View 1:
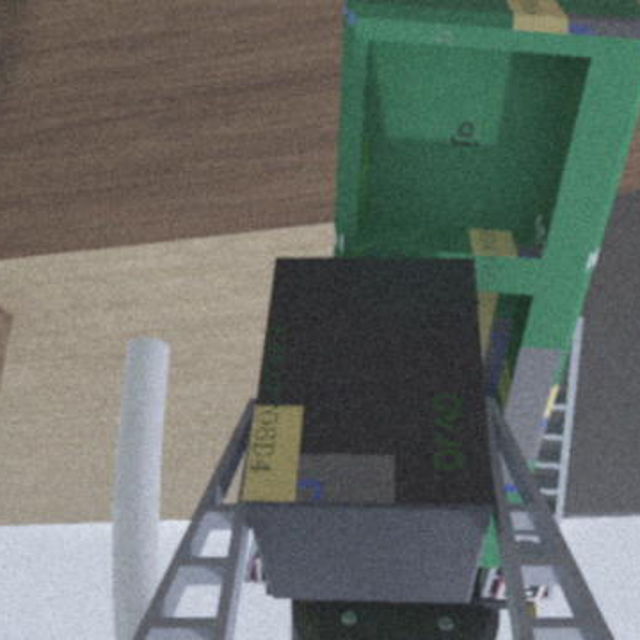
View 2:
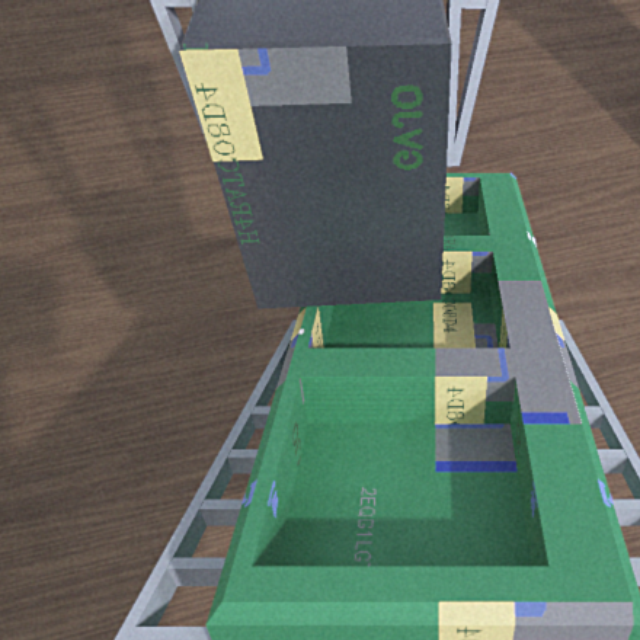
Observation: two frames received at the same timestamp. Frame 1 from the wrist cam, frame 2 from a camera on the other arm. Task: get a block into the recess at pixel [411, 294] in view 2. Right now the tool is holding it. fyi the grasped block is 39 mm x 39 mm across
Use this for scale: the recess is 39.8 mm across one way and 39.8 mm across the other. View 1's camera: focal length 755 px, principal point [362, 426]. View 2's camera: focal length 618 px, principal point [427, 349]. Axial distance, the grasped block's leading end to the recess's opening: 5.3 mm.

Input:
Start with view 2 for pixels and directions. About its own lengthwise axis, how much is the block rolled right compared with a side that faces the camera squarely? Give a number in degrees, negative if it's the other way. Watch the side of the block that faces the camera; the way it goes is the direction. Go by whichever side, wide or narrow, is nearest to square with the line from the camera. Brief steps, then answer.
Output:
Across its leading end, its midline runs from [269, 248] to [430, 241]
Square to the camera, that would run from [269, 252] to [430, 237]
So it's rolled about 4° left
So: -4

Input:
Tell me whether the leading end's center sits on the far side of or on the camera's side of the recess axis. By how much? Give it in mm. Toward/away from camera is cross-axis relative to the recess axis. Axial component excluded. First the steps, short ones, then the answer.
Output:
View 2: leading end at [350, 244], recess at [411, 294]
View 1: leading end at [375, 322], recess at [431, 362]
Let g be the gap along the axis, d the offset away from view 2's camera, and s the offset to the right in view 2
s ≈ -13.1 mm
In view 2 it looks 11.8 mm out along the axis: 0.85 g + 0.53 d + 0.03 s = 11.8
In view 1 it looks -9.7 mm out along the axis: 0.59 g - 0.81 d + 0.08 s = -9.7
Solving: g = 5.3 mm, d = 14.5 mm
So: Far side, 14.5 mm

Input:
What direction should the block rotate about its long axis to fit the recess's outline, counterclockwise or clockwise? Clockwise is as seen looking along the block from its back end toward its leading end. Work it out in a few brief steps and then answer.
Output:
Across its leading end, its midline runs from [269, 248] to [430, 241]
Matched to the recess, that would run from [270, 244] to [431, 245]
So it's rolled about 4° counterclockwise
So: Clockwise

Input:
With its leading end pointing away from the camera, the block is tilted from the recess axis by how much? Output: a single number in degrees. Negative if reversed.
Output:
15
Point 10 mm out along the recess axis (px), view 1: [433, 388]
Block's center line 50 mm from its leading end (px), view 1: [369, 528]
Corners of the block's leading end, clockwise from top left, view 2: [275, 197], [424, 191], [437, 299], [262, 308]
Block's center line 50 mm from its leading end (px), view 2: [325, 24]
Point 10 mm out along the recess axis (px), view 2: [410, 254]
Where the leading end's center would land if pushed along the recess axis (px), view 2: [352, 264]
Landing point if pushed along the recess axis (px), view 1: [375, 309]

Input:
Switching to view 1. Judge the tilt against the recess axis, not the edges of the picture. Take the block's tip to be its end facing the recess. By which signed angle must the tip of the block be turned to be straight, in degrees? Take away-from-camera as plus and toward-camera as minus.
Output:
+15°

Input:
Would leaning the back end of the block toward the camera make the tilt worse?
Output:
No

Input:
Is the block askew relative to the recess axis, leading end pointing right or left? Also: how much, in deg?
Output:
Right, 1°
